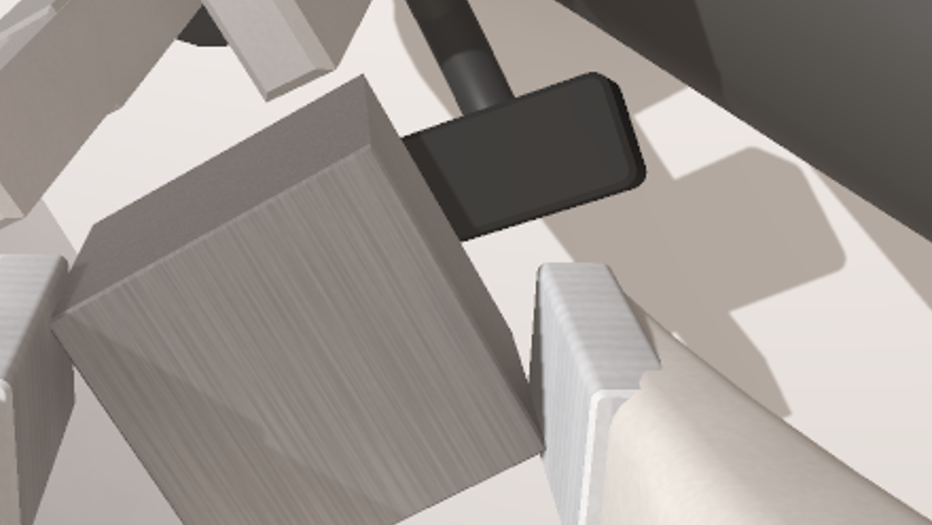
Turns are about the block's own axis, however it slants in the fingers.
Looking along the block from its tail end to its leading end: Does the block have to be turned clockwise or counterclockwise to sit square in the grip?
Clockwise

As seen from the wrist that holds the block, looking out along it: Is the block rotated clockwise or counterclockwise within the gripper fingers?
Counterclockwise

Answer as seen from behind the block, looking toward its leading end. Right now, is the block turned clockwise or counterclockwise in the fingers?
Counterclockwise
